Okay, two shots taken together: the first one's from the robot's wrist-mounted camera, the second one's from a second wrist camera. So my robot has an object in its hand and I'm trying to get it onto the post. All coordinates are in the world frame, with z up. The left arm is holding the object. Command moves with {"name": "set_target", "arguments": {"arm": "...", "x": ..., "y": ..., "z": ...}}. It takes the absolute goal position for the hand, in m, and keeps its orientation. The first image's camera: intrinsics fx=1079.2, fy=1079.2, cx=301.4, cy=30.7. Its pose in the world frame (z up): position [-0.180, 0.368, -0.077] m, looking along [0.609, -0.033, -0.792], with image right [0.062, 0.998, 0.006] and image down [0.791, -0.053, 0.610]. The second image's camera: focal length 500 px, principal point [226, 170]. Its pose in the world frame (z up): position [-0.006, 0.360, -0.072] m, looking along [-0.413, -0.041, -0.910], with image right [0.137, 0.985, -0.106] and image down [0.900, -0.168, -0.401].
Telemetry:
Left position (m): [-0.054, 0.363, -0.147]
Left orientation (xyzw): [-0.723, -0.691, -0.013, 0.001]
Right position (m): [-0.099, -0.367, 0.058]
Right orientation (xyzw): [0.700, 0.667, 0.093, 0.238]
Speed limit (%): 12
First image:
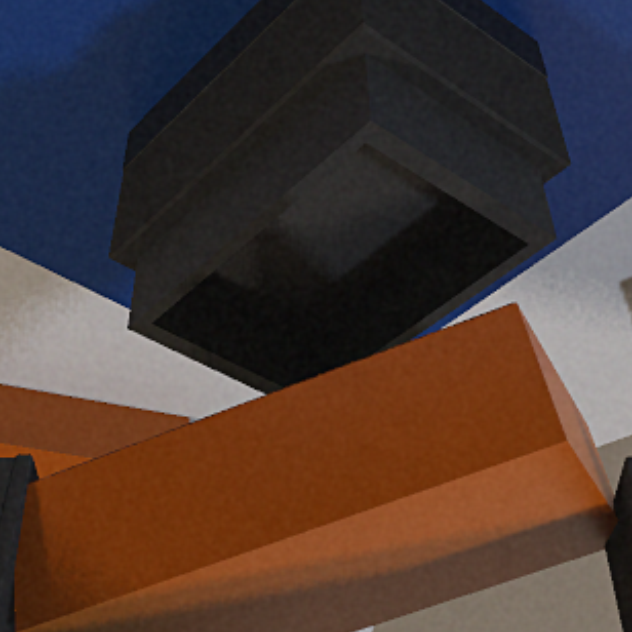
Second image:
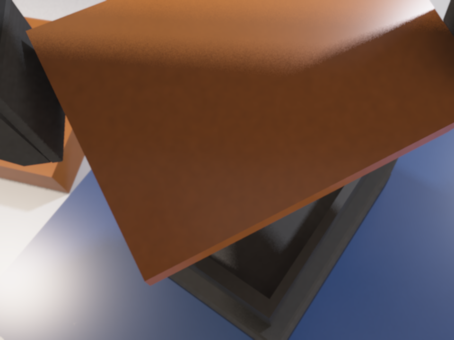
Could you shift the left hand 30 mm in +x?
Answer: {"name": "set_target", "arguments": {"arm": "left", "x": -0.024, "y": 0.363, "z": -0.147}}
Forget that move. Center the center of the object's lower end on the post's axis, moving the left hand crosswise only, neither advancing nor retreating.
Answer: {"name": "set_target", "arguments": {"arm": "left", "x": -0.052, "y": 0.365, "z": -0.147}}
